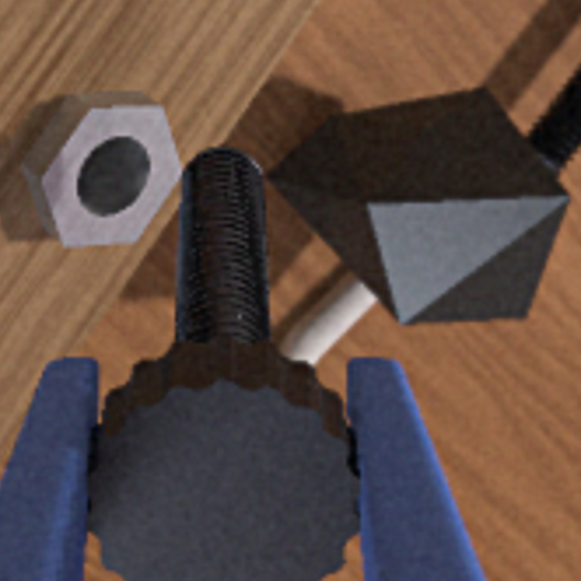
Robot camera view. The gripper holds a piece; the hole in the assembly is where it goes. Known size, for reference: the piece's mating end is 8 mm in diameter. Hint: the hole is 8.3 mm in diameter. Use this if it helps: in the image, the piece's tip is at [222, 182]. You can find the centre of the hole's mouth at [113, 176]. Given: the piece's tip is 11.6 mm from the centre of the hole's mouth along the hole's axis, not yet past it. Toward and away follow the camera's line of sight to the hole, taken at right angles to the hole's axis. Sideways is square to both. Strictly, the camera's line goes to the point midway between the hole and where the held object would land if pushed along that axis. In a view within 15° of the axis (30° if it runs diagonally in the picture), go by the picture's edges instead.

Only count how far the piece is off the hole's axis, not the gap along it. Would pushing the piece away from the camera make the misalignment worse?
Yes
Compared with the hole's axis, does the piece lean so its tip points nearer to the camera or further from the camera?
Further
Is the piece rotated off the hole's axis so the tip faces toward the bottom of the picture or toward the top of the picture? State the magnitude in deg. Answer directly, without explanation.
Up, 22 degrees
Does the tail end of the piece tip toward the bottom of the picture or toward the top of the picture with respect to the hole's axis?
Down
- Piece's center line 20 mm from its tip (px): [222, 290]
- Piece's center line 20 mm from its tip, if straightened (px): [351, 275]
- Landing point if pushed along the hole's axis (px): [157, 135]
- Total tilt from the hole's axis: 33 degrees
